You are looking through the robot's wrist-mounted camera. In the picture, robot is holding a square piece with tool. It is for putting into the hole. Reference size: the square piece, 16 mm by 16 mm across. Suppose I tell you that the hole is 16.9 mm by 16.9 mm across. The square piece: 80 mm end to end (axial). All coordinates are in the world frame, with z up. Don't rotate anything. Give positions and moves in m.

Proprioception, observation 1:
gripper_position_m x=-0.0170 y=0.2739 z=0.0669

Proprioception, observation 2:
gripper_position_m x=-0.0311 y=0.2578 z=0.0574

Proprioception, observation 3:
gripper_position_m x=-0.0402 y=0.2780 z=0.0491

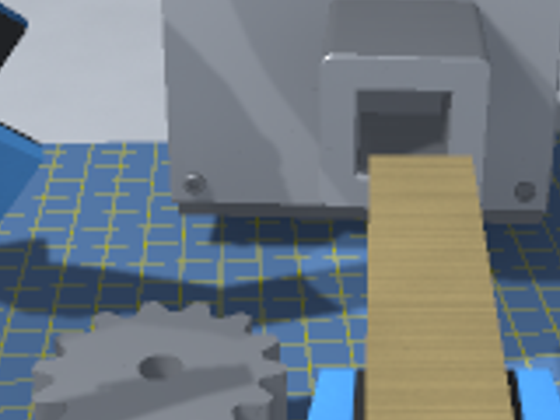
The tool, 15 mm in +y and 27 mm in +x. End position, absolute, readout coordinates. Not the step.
x=-0.0132 y=0.2930 z=0.0491

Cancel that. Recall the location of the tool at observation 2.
x=-0.0311 y=0.2578 z=0.0574
